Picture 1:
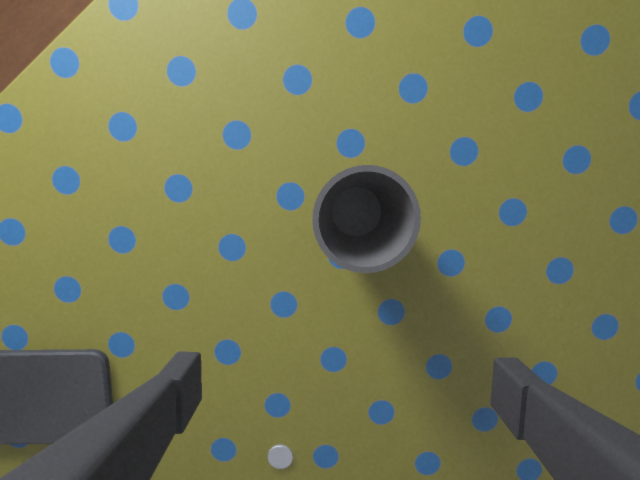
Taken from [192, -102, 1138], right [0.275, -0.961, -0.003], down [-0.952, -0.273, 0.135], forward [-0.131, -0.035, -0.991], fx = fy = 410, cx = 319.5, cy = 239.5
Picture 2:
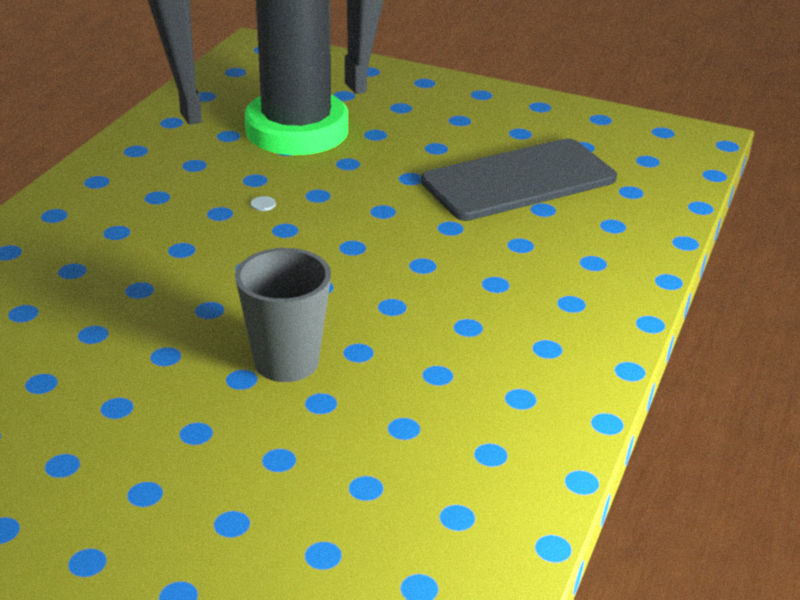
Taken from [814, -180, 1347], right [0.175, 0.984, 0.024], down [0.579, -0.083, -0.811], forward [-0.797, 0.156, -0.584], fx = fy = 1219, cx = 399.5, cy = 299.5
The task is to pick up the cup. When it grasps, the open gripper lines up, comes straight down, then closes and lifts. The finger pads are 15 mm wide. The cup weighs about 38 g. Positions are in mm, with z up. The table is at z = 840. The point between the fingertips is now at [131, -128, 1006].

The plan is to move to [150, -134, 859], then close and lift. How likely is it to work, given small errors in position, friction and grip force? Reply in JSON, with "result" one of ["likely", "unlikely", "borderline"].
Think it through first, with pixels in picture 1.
Open fingertips: [278, 255] and [421, 258]
Their height above the table: 19 mm
Way in: clear.
The fingers overlap it by 52 mm from their tips.
They meet a corner or a slope.
That's too steep for friction to hold.
Answer: {"result": "unlikely"}

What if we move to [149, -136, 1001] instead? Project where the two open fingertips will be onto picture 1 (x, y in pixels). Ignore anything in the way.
[240, 329] and [524, 334]

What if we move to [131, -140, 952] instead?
[259, 330] and [468, 334]

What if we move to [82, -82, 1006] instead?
[41, 469] and [321, 474]

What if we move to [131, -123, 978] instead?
[209, 342] and [452, 346]
